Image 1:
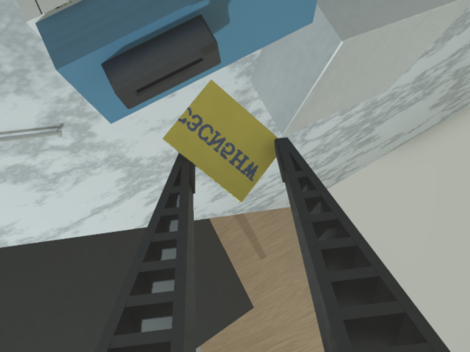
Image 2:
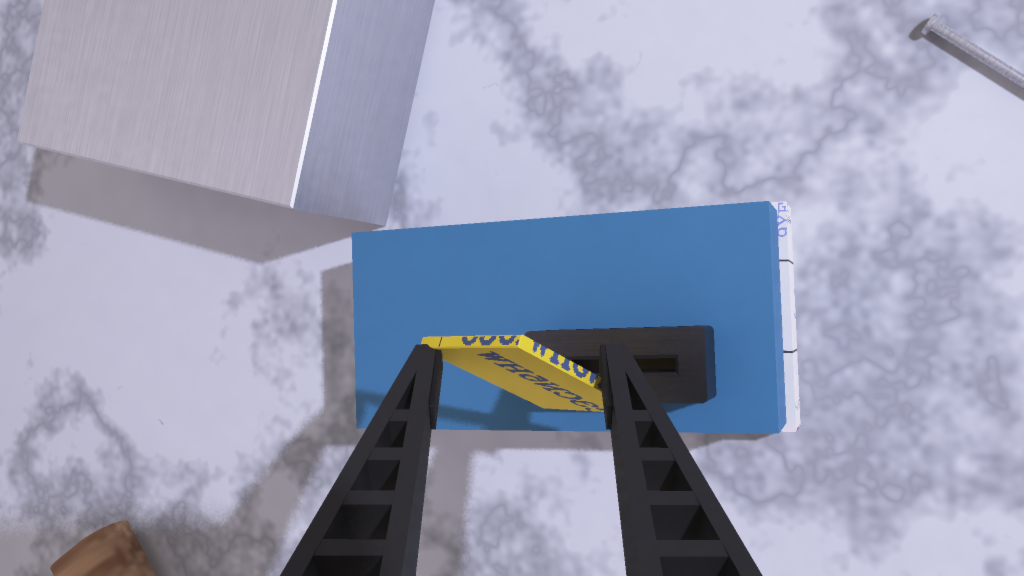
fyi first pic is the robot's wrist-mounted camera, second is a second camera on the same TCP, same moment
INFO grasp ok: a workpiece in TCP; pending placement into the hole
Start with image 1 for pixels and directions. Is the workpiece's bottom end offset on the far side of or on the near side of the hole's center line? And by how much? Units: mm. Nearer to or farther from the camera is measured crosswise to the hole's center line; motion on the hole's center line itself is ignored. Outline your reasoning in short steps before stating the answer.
Image 1: leading end at (186, 108), hole at (170, 76)
Image 2: leading end at (593, 405), hole at (612, 366)
Let g be the gap along the axis, d the offset away from image 1's camera, and s the offset to the right in image 1
s ≈ -0.3 mm
In image 1 it looks 10.7 mm out along the axis: 0.87 g + 0.5 d = 10.7
In image 2 it looks 6.3 mm across the axis (down is positive): -0.99 d - 0.16 s = 6.3
Solving: g = 15.9 mm, d = -6.3 mm
Answer: 6.3 mm to the near side
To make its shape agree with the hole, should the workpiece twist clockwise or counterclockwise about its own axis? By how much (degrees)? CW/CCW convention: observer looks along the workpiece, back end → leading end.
5 degrees counterclockwise
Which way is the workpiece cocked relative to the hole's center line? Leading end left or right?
Left
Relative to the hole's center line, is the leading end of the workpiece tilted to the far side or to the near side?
Near side
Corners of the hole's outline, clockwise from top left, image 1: (136, 91), (202, 58), (204, 62), (138, 94)
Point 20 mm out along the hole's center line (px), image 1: (196, 126)
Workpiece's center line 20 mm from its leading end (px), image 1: (235, 149)
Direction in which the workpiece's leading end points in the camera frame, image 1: [-0.76, -0.62, -0.21]
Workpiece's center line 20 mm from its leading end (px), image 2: (518, 367)
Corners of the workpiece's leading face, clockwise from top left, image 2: (546, 398), (647, 402), (644, 414), (544, 408)
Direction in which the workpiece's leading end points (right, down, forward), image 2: [0.68, 0.40, 0.62]
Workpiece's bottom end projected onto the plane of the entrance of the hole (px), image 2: (615, 398)
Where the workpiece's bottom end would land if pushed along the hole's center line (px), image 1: (165, 67)
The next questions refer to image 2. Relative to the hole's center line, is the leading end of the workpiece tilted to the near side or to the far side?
Near side
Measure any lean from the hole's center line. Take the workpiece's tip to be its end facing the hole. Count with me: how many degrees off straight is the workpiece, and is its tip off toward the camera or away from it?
19 degrees, toward the camera.
